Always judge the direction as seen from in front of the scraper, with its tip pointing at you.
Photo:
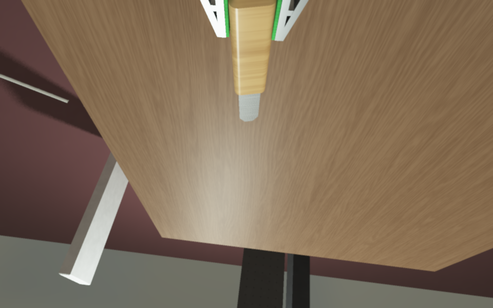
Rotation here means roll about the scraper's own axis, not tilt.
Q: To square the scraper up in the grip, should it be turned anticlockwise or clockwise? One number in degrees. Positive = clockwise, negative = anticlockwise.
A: -10

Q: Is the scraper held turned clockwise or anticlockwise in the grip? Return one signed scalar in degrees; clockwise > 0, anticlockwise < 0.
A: 10
